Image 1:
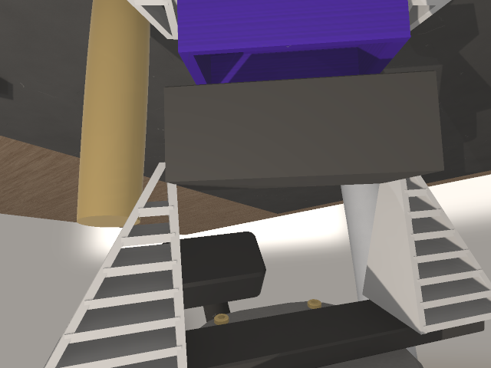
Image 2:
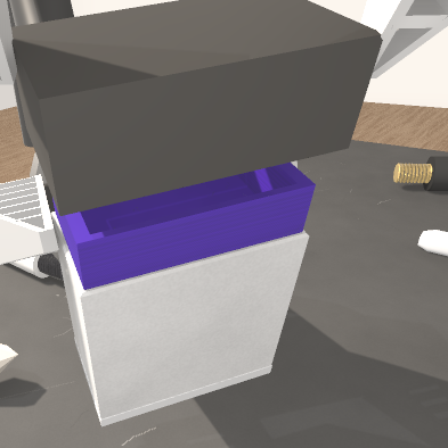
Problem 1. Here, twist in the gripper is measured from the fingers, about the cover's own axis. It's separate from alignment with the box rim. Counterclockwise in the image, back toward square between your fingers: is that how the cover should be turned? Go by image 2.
No
